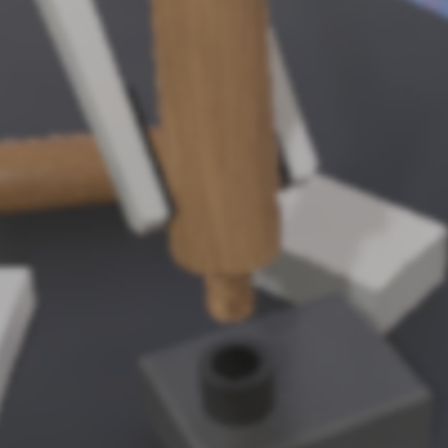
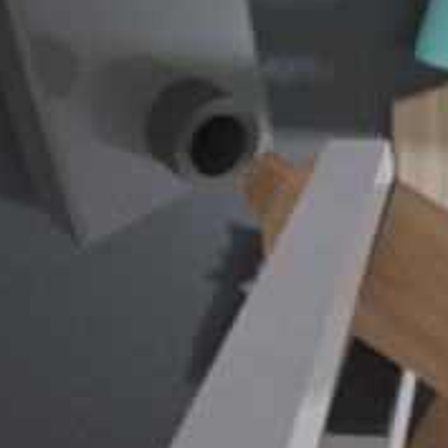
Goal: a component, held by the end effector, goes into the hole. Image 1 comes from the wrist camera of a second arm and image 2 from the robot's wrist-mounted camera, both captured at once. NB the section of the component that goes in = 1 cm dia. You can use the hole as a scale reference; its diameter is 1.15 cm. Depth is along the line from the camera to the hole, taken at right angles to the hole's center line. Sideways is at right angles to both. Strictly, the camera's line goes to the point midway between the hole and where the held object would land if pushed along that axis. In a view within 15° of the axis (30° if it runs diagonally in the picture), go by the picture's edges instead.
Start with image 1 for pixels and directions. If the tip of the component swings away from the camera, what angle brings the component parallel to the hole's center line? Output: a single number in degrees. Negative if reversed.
0

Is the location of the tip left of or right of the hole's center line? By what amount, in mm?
0.0 mm
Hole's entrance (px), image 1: (235, 362)
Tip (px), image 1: (231, 307)
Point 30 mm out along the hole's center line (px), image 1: (228, 253)
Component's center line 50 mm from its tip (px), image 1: (216, 101)
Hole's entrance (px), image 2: (218, 145)
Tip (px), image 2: (264, 179)
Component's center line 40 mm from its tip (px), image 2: (418, 282)
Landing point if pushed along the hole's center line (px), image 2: (216, 146)
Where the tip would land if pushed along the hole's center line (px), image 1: (235, 361)
